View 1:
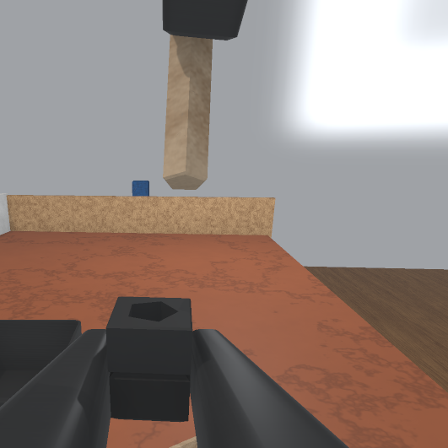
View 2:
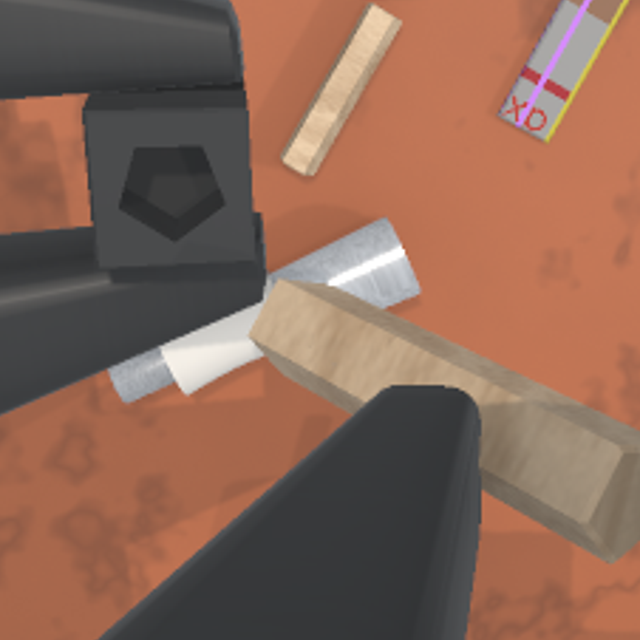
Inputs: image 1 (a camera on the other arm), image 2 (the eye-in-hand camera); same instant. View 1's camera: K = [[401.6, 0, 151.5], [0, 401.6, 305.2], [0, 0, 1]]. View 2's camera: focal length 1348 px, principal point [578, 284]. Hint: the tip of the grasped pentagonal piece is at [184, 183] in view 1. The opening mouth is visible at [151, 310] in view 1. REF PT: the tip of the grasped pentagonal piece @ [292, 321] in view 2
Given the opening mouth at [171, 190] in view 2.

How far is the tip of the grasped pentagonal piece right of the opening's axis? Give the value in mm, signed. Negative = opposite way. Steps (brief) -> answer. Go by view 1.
Tip at [184, 183], opening at [151, 310]
Gap along the axis ≈ 25.4 mm
Pushed straight in, it lands at [181, 293]
Its miss has a component of 28.9 px right
Scale that way ≈ 4.39 px/mm
Offset = 28.9 / 4.39 = 6.6 mm
Answer: +6.6
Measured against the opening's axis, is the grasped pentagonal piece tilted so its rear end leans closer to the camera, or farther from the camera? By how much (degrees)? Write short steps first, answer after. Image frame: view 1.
If it were straight, the grasped pentagonal piece would be seen about 84° from end-on
It's seen about 113° from end-on
Its rear end leans 113 - 84 = 29° farther from the camera, so its tip points closer to the camera
Answer: 29° farther
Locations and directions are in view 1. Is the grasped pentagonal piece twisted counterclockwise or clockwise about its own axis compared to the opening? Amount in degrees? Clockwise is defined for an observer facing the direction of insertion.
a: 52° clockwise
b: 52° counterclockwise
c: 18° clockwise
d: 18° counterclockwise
c
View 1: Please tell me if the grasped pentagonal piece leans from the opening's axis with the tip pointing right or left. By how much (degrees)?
2° left
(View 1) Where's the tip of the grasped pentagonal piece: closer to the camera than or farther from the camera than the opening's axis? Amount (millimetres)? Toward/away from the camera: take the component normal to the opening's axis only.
10.6 mm farther
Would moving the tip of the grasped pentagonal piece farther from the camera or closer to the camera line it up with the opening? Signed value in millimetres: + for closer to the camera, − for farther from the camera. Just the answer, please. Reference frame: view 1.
+10.6
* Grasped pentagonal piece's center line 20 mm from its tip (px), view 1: [188, 95]
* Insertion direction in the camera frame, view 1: [0.00, 0.92, 0.39]
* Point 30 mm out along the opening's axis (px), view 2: [163, 278]
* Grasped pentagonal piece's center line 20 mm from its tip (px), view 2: [425, 391]
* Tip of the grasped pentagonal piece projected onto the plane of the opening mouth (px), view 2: [278, 242]
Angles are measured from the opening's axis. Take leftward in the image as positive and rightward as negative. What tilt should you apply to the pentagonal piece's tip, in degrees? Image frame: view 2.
-29°
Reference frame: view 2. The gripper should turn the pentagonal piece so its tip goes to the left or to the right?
So the tip goes to the right.
